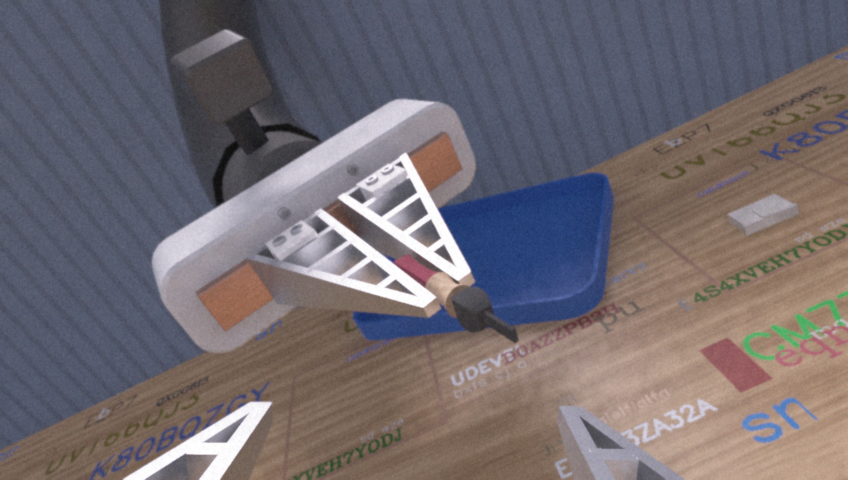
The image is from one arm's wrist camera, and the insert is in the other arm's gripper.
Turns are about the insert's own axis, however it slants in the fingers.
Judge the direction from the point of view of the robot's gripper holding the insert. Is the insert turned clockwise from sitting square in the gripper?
No

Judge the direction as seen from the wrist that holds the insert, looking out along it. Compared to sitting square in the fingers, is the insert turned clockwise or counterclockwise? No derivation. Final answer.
Counterclockwise
